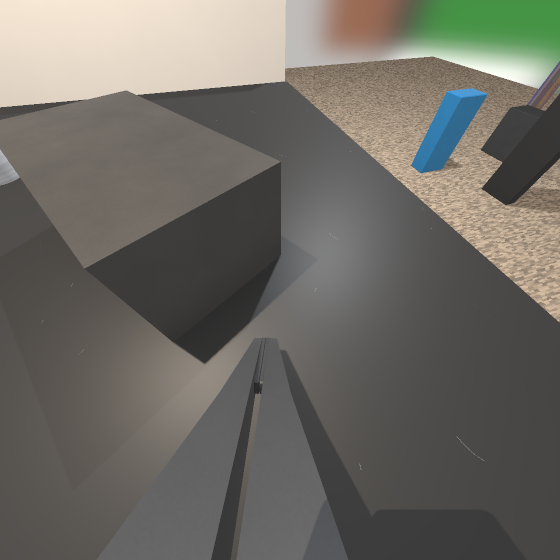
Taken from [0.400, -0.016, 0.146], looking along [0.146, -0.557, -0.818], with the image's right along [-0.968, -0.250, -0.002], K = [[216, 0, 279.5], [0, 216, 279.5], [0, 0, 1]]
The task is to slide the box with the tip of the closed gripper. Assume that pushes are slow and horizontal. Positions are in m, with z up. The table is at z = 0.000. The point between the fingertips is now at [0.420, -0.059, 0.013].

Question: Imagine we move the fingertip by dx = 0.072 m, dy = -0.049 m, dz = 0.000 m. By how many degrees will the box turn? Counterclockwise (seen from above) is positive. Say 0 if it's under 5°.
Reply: 0

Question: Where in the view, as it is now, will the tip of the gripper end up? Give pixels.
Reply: [197, 261]

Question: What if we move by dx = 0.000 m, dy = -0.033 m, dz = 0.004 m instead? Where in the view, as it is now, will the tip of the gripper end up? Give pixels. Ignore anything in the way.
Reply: [279, 294]
